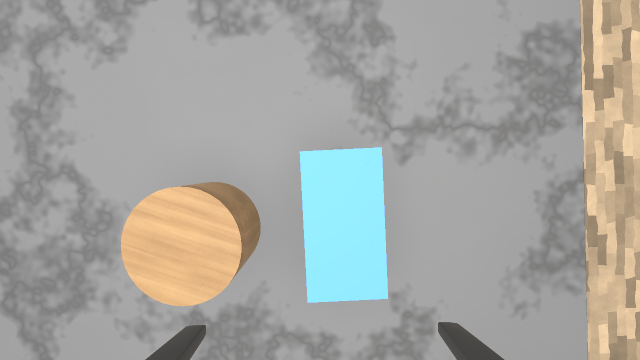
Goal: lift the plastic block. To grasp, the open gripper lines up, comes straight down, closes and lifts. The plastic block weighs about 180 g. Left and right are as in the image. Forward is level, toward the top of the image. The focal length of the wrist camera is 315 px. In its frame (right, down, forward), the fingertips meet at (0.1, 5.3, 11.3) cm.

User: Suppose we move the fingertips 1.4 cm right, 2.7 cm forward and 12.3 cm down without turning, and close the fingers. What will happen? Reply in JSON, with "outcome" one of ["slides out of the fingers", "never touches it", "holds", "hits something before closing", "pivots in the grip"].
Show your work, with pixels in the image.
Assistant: Open fingertips: (283, 208) and (394, 207)
Their height above the table: 0.4 cm
Way in: clear.
The fingers overlap it by 3.5 cm from their tips.
Width at the pads: 5.1 cm
Once gripped, the pads press on it head-on.
Weight: about 180 g
Center of mass: (342, 220), 0.8 cm horizontally from the middle of where it's gripped
The pads can hold that.
Answer: {"outcome": "holds"}
